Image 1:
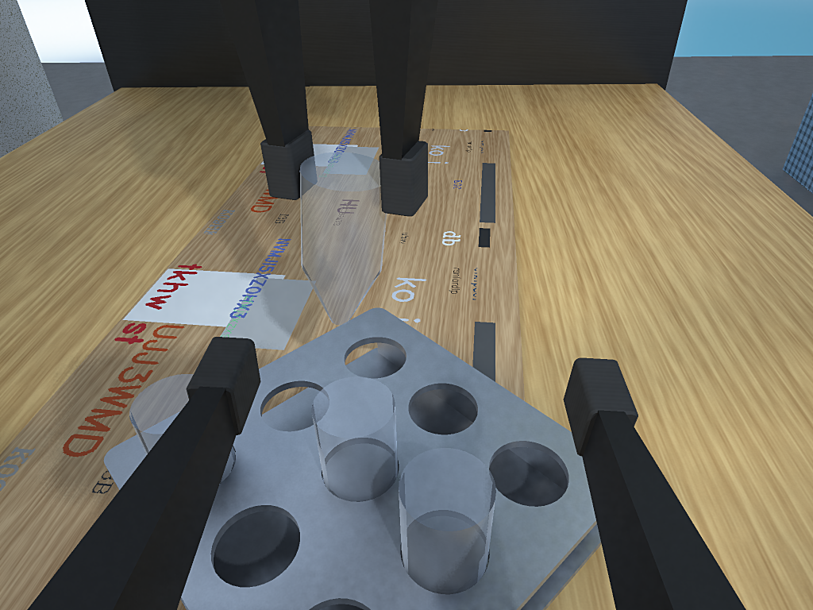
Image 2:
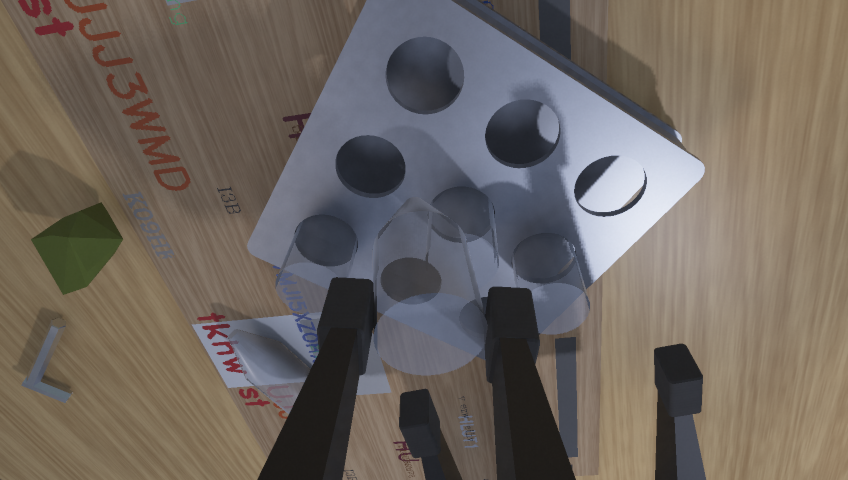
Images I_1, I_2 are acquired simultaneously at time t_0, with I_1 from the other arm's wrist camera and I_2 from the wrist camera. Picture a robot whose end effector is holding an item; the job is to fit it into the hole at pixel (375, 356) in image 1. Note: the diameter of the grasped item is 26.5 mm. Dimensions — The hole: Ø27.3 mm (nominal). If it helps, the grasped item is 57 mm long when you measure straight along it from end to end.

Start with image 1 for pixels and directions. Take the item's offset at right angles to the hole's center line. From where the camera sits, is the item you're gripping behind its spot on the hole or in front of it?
In front
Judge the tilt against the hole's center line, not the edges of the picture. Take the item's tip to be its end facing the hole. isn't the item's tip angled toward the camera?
no
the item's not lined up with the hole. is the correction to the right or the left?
to the right
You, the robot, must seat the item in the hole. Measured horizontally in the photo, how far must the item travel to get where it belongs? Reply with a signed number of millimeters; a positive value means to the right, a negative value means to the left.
+12 mm
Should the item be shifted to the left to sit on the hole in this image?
No
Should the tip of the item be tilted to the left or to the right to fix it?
The tip should be tilted to the right.
